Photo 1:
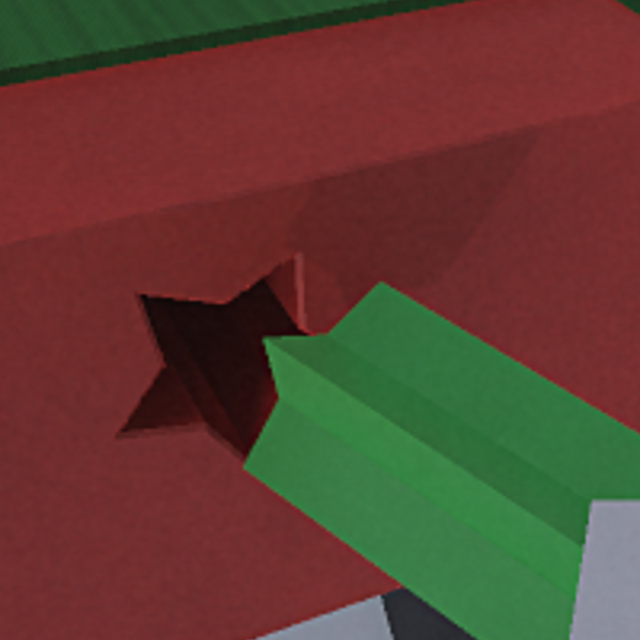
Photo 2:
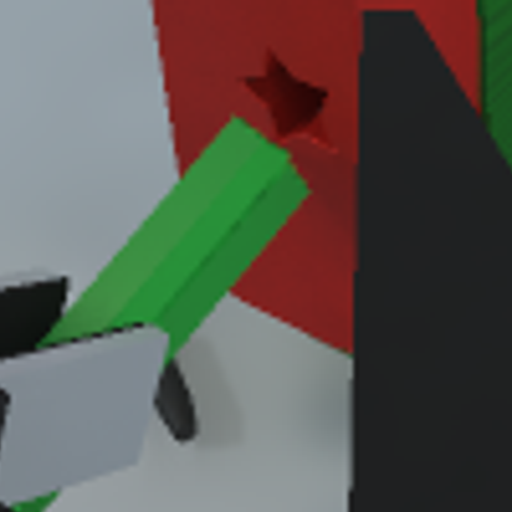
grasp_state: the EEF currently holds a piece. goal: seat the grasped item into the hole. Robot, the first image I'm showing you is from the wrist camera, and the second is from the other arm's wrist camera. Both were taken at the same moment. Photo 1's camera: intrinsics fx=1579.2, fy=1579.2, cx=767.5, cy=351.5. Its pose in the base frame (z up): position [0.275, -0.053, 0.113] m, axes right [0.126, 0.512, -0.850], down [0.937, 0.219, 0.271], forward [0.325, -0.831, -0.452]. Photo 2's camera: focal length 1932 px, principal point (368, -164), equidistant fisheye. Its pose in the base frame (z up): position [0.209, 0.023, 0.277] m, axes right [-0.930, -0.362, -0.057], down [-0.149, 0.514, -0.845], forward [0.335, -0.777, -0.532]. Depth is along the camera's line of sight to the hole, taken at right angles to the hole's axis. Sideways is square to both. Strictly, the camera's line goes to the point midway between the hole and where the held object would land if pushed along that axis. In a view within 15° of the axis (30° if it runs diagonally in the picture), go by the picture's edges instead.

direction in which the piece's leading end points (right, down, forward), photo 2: [0.60, -0.68, 0.42]
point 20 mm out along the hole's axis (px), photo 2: (202, 180)
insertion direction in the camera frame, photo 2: [0.59, -0.46, 0.67]
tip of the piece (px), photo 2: (267, 150)

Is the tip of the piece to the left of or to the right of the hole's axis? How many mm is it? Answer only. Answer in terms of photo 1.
right, 4.7 mm
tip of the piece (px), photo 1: (327, 383)
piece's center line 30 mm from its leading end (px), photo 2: (138, 303)
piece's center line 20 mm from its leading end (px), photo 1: (512, 505)
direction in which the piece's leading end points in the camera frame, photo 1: [-0.77, -0.40, 0.50]
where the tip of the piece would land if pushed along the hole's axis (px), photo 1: (302, 349)
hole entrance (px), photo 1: (238, 366)

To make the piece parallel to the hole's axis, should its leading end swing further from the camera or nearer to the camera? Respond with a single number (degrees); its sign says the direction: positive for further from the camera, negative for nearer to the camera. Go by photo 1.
10

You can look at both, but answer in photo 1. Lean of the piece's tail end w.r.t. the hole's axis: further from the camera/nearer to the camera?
further

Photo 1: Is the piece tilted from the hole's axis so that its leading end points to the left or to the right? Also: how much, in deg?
left, 16 degrees

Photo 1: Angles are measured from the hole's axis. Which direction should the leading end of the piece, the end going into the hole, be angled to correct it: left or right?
right
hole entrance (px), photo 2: (288, 103)
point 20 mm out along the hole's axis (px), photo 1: (324, 505)
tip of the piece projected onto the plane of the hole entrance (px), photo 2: (291, 128)
